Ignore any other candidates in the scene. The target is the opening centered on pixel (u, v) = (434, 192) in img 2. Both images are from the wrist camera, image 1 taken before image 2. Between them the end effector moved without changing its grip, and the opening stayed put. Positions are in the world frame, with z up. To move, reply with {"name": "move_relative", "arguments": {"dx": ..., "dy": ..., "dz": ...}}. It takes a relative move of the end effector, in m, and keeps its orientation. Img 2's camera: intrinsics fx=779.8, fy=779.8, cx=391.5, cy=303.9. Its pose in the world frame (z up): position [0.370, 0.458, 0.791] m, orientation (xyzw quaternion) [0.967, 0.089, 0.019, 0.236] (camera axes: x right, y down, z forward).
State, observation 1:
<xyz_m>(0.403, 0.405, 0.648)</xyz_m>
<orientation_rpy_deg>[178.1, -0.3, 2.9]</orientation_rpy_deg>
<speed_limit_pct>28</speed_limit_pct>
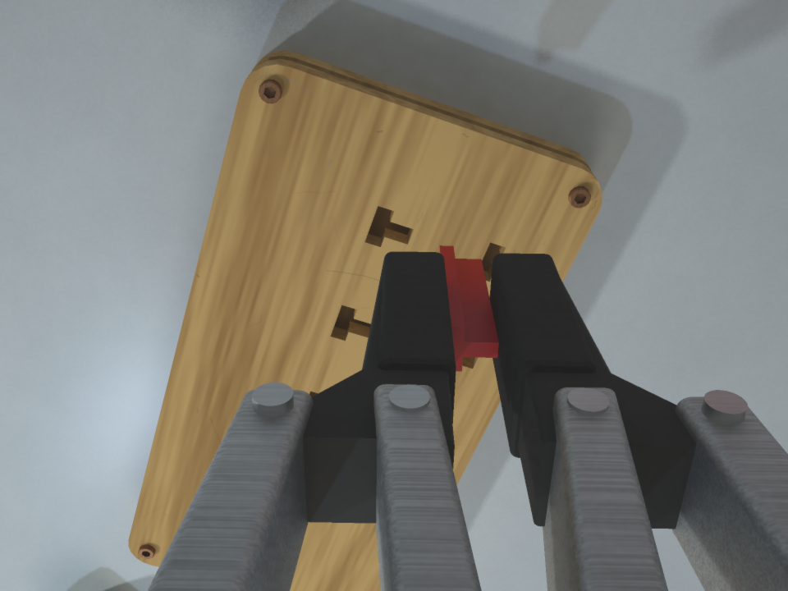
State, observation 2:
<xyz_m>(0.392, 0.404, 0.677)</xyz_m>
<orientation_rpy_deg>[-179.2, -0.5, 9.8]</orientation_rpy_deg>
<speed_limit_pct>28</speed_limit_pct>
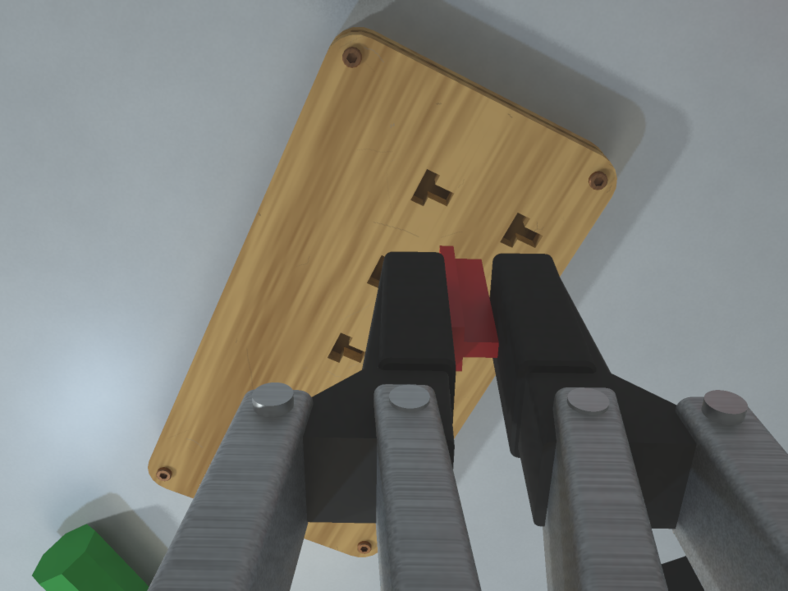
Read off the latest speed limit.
28%

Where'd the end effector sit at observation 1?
(0.403, 0.405, 0.648)

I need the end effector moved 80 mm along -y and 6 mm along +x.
{"name": "move_relative", "arguments": {"dx": 0.006, "dy": -0.080, "dz": 0.000}}
